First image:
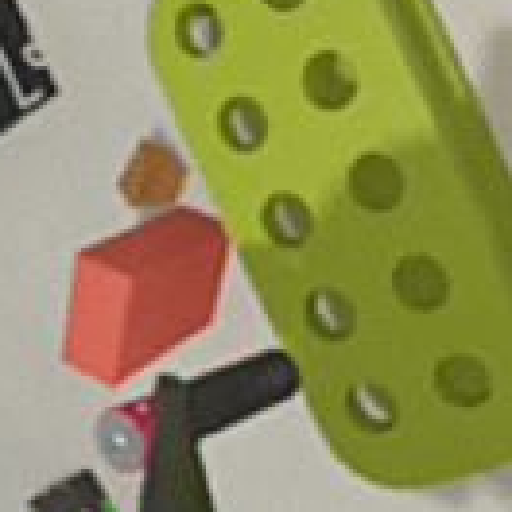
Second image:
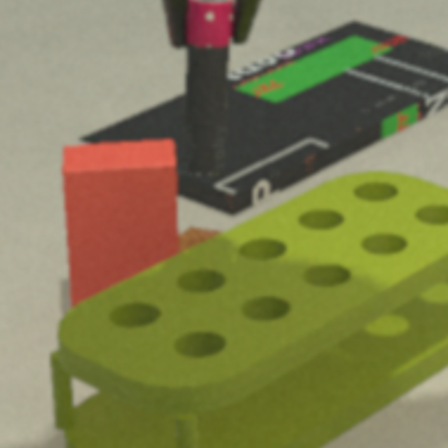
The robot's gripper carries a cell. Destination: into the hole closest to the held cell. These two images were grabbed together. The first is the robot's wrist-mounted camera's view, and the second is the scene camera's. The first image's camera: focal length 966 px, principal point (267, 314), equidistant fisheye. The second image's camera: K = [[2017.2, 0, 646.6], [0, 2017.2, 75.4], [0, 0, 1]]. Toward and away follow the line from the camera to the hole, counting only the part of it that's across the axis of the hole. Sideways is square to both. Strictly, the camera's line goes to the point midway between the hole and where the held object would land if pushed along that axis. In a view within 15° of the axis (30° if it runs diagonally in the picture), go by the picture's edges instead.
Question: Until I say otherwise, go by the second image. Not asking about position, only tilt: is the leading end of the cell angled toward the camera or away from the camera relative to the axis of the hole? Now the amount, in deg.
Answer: Toward, 9 deg
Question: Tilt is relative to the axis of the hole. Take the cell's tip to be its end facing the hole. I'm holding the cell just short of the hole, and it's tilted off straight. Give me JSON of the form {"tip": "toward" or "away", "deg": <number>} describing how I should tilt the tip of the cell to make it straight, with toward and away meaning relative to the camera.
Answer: {"tip": "away", "deg": 9}
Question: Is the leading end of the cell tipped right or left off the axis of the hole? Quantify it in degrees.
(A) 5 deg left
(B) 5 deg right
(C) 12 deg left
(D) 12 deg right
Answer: A
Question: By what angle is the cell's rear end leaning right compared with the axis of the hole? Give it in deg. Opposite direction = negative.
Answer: 5
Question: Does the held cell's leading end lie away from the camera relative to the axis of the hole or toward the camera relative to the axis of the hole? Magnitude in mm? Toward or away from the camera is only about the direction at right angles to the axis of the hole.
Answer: Toward, 4 mm
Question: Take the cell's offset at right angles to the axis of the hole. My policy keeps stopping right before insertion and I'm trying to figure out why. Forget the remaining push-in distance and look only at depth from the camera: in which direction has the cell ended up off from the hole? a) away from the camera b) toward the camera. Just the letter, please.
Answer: b
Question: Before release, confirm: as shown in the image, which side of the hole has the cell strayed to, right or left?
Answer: Right
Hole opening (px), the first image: (329, 315)
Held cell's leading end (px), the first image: (277, 374)
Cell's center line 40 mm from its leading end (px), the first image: (135, 434)
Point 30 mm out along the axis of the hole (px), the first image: (267, 365)
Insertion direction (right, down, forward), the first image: [0.45, -0.32, 0.83]
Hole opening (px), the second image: (201, 281)
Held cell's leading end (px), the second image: (202, 169)
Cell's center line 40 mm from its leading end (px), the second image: (209, 14)
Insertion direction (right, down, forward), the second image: [-0.05, 0.92, 0.39]
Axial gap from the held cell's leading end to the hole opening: 34 mm
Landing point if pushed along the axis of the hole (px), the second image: (206, 287)
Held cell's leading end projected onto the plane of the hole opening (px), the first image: (346, 316)
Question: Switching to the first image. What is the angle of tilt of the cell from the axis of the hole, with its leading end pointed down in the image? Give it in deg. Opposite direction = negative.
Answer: 10
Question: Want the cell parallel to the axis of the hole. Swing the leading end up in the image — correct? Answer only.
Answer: Yes
